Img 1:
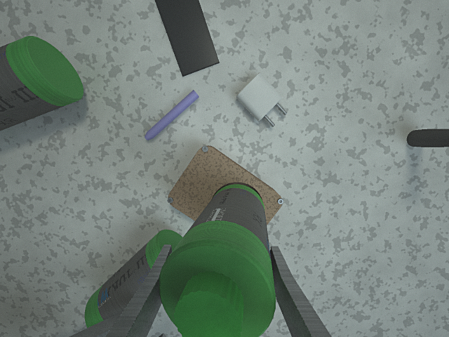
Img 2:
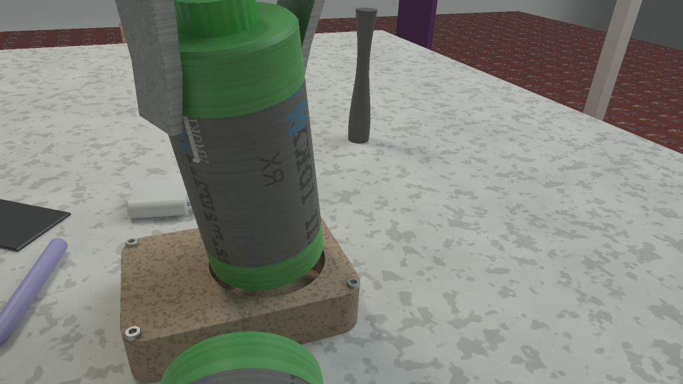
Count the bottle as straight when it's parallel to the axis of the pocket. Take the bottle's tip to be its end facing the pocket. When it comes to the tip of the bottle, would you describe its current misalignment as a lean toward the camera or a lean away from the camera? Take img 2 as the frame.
Away
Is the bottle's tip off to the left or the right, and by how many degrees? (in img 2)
The right, 7°
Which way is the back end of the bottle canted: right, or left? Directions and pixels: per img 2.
It's canted left.
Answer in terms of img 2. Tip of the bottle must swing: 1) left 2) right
1
